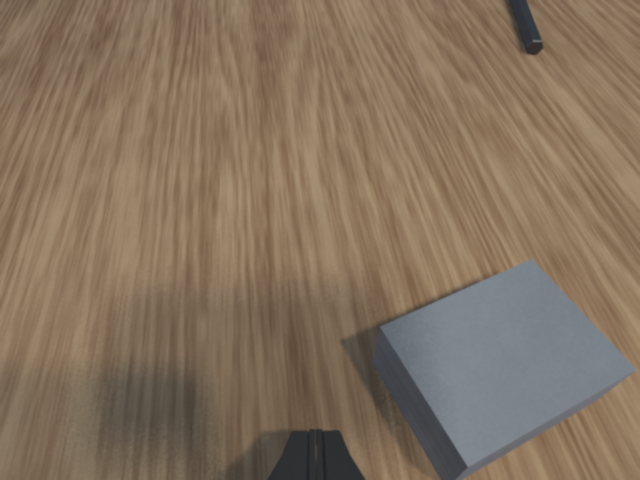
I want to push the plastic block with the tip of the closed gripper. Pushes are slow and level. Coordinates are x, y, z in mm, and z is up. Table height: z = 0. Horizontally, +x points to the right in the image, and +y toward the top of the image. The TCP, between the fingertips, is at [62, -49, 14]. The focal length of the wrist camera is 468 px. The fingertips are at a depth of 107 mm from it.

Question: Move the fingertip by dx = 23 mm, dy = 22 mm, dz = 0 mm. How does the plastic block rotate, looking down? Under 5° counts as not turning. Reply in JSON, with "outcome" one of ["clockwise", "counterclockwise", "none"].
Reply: {"outcome": "clockwise"}
